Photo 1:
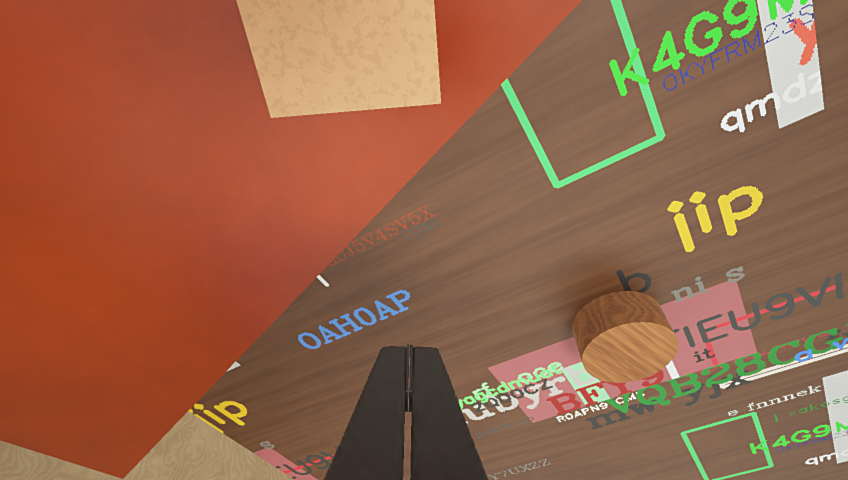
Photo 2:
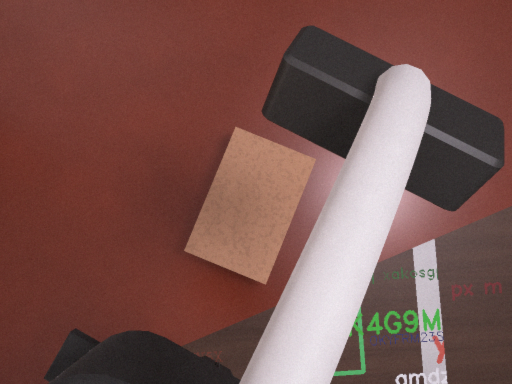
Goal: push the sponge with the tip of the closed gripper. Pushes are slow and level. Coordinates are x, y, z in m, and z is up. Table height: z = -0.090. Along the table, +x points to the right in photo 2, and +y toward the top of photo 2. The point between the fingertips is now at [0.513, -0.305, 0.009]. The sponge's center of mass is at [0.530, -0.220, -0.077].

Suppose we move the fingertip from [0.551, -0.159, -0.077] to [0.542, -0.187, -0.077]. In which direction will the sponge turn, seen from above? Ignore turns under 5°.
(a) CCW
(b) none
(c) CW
b
